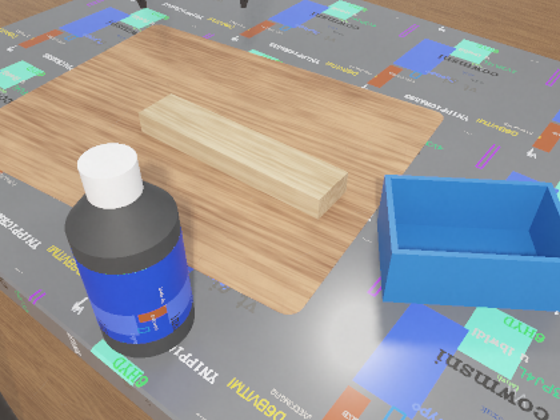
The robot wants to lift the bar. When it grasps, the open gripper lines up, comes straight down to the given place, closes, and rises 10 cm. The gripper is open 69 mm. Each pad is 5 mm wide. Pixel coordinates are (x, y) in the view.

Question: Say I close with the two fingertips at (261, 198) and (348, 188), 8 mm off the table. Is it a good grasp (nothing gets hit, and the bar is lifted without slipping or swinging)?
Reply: No.
